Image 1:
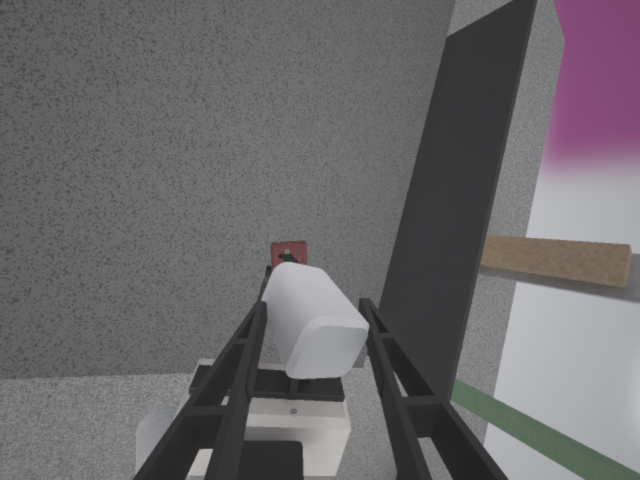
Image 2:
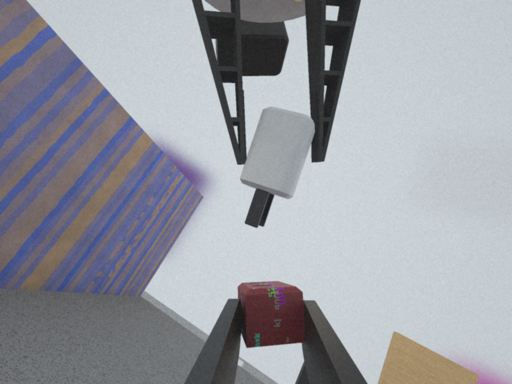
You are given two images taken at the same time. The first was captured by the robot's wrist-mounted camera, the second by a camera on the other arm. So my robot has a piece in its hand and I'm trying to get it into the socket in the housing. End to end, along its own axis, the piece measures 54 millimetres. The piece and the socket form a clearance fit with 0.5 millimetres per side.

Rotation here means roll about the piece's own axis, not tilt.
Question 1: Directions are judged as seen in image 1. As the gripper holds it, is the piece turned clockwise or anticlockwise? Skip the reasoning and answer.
clockwise

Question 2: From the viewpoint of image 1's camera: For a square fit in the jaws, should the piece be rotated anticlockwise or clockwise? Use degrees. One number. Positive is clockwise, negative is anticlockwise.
-26

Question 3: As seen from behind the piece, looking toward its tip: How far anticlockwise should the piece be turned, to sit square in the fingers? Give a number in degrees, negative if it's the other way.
+26
